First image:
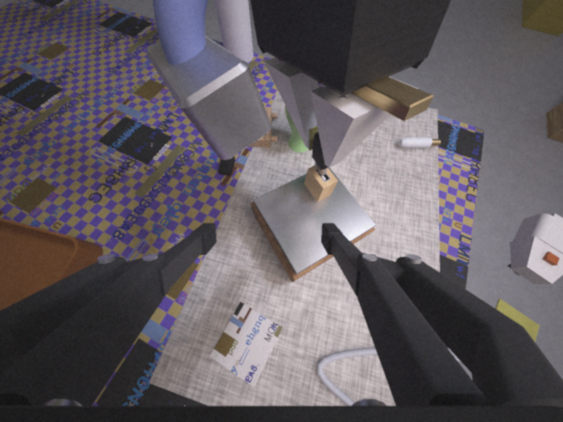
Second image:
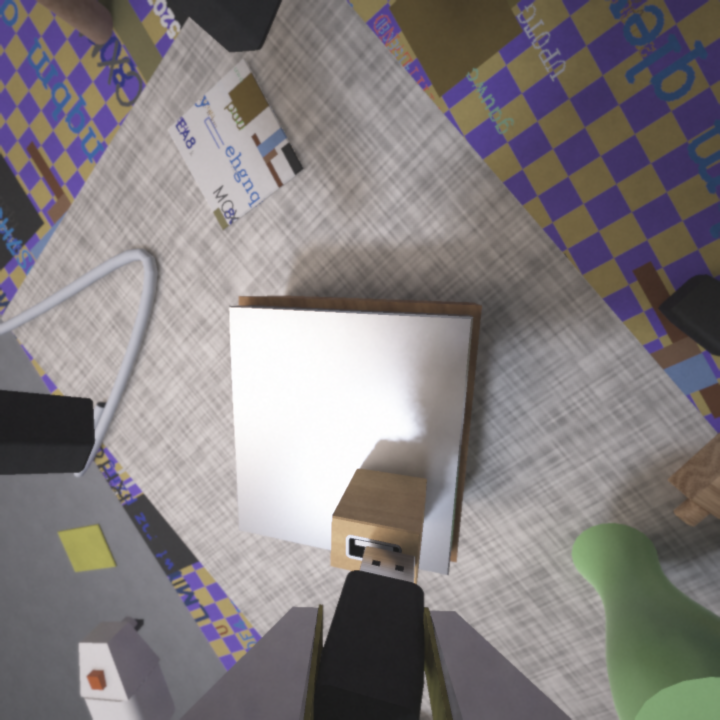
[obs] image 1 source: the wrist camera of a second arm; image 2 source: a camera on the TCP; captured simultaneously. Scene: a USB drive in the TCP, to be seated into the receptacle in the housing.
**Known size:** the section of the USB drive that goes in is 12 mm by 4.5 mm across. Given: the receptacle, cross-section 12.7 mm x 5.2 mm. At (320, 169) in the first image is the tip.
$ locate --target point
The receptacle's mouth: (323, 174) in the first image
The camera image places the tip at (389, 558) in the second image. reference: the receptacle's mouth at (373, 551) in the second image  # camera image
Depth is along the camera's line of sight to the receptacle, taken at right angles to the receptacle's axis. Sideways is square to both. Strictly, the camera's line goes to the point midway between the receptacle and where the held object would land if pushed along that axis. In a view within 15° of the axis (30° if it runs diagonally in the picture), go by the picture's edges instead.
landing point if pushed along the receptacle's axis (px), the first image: (320, 170)
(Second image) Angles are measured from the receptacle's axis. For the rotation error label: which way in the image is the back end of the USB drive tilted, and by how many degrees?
Right, 2°
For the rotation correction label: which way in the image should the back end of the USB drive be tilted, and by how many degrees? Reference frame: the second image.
Left, 2°
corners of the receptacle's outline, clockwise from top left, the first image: (316, 170), (321, 167), (330, 178), (324, 181)
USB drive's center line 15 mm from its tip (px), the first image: (321, 158)
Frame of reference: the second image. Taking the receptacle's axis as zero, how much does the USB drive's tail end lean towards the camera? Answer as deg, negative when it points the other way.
7
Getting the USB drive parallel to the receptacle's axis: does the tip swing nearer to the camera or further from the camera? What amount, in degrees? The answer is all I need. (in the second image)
7° nearer
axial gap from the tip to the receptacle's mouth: 0.0014 m
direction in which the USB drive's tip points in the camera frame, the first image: [0.11, 0.38, 0.92]
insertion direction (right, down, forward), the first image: [-0.02, 0.39, 0.92]
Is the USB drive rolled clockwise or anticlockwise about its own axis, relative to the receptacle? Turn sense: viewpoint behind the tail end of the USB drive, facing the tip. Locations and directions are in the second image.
clockwise
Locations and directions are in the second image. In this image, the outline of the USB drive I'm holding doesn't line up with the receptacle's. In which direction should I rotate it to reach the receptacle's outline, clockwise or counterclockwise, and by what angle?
Counterclockwise, 3°.
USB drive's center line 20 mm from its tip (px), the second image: (378, 627)
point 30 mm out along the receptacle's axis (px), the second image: (335, 679)
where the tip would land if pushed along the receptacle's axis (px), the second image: (390, 554)
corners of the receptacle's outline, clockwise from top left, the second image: (348, 537), (399, 547), (398, 565), (348, 555)
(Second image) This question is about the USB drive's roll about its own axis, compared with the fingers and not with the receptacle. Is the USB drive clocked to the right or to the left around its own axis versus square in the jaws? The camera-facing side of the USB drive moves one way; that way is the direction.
right
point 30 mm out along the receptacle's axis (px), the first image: (332, 150)
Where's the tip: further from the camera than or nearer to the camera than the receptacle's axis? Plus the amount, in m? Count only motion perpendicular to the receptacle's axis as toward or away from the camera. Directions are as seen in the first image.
0.0027 m further
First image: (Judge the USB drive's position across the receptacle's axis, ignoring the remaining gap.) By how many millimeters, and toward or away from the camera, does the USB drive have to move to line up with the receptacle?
2.7 mm toward the camera.
